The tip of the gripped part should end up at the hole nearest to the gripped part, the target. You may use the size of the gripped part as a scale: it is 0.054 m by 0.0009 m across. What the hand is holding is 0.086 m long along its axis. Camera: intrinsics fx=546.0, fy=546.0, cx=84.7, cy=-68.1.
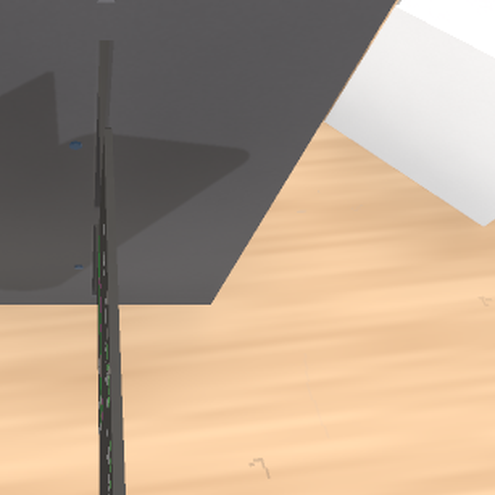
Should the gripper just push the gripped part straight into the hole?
Yes. It's lined up and straight, so slide it straight in.
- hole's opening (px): [100, 144]
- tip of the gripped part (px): [102, 217]
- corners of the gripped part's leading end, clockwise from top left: [103, 132], [111, 132], [102, 271], [96, 271]
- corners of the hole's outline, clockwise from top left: [99, 47], [109, 47], [101, 207], [94, 207]
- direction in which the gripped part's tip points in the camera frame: [0.00, -0.69, 0.73]
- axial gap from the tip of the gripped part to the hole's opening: 10.9 mm
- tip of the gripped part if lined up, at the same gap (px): [102, 217]
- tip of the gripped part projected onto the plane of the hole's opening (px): [101, 144]
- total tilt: 0 degrees
